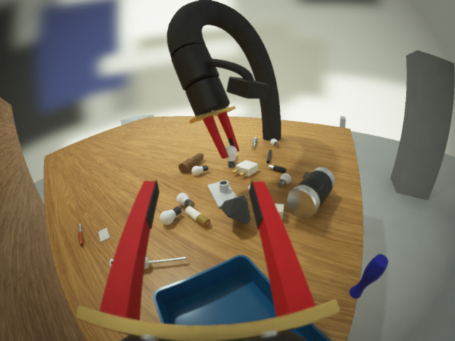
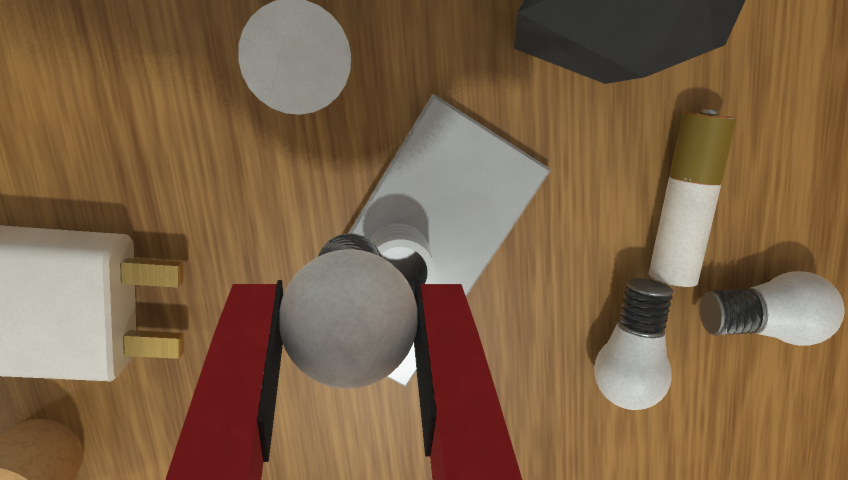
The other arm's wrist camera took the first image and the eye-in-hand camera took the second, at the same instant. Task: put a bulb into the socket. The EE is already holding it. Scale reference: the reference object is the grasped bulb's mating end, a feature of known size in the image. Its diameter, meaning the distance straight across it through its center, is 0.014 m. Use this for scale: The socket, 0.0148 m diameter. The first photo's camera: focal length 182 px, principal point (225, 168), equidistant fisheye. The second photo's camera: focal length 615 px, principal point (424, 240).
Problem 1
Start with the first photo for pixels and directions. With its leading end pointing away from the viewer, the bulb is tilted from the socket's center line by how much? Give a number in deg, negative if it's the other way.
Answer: 1

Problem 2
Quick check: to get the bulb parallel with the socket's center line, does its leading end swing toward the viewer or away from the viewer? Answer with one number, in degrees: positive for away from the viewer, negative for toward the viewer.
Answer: -1
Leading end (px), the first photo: (231, 166)
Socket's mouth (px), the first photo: (223, 182)
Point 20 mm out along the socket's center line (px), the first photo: (222, 173)
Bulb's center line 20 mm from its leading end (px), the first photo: (230, 156)
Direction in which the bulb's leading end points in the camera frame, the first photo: [0.10, 0.89, 0.45]
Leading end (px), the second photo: (349, 263)
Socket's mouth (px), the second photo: (400, 273)
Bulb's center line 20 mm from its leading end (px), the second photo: (349, 298)
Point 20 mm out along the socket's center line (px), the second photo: (403, 301)
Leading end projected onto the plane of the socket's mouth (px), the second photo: (354, 224)
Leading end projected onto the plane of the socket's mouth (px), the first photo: (233, 181)

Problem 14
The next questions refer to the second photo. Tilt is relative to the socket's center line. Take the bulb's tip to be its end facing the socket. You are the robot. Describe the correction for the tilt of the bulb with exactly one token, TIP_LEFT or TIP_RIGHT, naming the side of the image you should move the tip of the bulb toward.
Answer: TIP_RIGHT

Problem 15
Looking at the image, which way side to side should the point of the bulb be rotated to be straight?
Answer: Right
